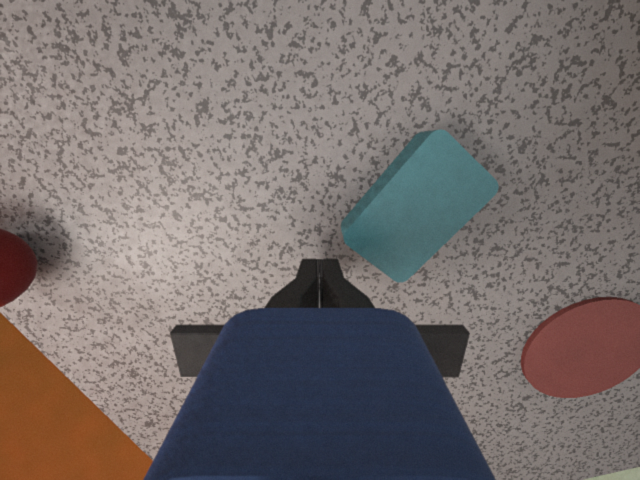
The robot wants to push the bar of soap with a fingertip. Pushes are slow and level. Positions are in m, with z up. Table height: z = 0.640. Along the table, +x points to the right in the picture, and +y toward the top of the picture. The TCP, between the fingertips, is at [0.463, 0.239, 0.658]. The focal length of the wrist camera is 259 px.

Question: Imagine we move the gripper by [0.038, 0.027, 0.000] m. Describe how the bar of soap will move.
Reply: It slides along with almost no turn.

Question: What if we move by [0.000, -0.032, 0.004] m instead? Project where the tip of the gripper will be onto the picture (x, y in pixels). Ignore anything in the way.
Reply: [319, 317]

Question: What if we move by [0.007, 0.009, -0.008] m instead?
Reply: [331, 256]
